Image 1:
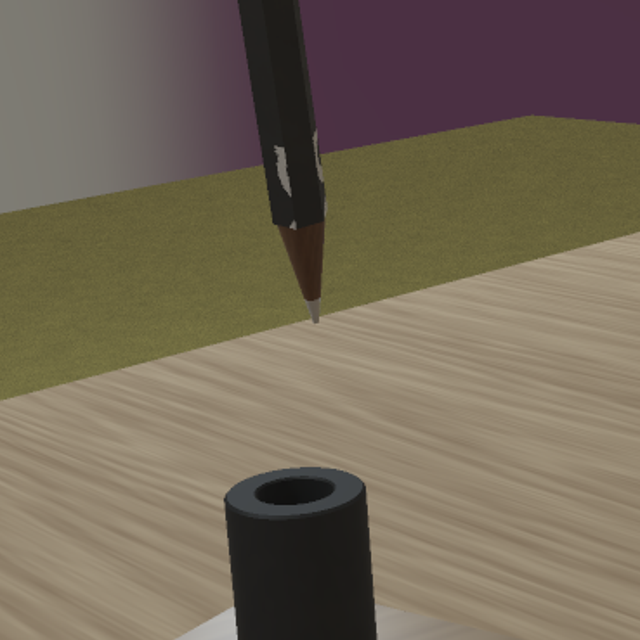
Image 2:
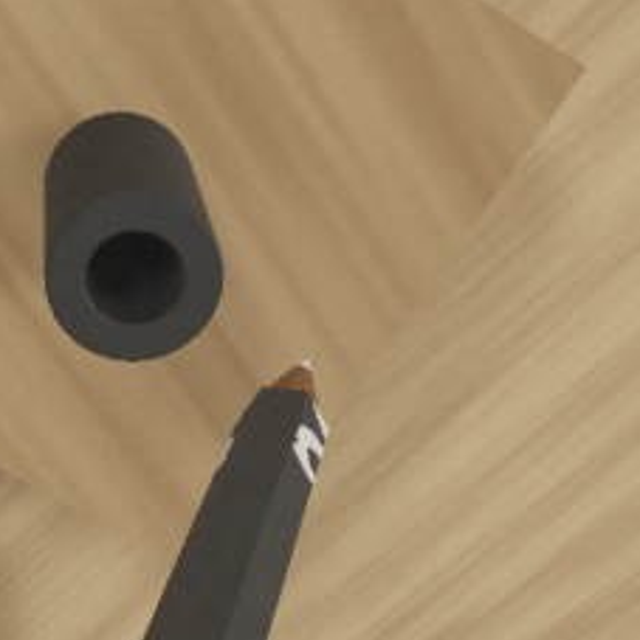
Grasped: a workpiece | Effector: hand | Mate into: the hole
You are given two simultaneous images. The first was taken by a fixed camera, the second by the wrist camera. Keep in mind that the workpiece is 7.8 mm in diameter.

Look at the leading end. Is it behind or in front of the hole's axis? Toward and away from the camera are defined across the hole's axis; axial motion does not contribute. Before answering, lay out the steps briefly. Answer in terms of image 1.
Image 1: leading end at (316, 322), hole at (294, 490)
Image 2: leading end at (305, 362), hole at (134, 279)
Let g be the gap along the axis, d the offset away from image 1's camera, and s the offset to the right in image 1
s ≈ 4.7 mm
In image 1 it looks 22.5 mm out along the axis: 0.94 g + 0.34 d = 22.5
In image 2 it looks 14.4 mm across the axis (right is positive): 1.0 d - 0.01 s = 14.4
Solving: g = 18.7 mm, d = 14.4 mm
Answer: Behind

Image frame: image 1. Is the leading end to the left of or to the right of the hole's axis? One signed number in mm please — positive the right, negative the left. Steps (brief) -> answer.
Leading end at (316, 322), hole at (294, 490)
Gap along the axis ≈ 18.7 mm
Pushed straight in, it lands at (326, 451)
Its miss has a component of 34.6 px to the right
Scale that way ≈ 7.44 px/mm
Offset = 34.6 / 7.44 = 4.7 mm
Answer: 4.7

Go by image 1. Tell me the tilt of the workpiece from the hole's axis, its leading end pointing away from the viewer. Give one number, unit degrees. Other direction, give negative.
15

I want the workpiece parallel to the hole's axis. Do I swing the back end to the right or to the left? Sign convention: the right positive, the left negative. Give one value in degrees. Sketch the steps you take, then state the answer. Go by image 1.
Leading end at (316, 322)
30 mm back along its center line: (285, 118)
If it were straight, that would be at (298, 102)
The difference has a component of 14.3 px to the left
At about 7.77 px/mm, that's 14.3 / 7.77 = 1.8 mm
Its back end leans asin(1.8 / 30) = 3° that way, so its leading end points to the right
Answer: 3
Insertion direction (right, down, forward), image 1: [0.06, 0.96, 0.27]
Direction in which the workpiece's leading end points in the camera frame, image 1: [0.09, 0.86, 0.51]
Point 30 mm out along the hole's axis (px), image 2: (152, 386)
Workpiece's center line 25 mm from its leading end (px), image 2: (268, 465)
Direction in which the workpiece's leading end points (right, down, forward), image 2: [0.26, -0.38, 0.89]
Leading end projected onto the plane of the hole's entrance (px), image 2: (278, 298)

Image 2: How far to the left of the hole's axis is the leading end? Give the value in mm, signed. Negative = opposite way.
-13.7

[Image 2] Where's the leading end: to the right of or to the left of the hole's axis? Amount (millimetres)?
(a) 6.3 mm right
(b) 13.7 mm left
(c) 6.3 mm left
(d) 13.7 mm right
d
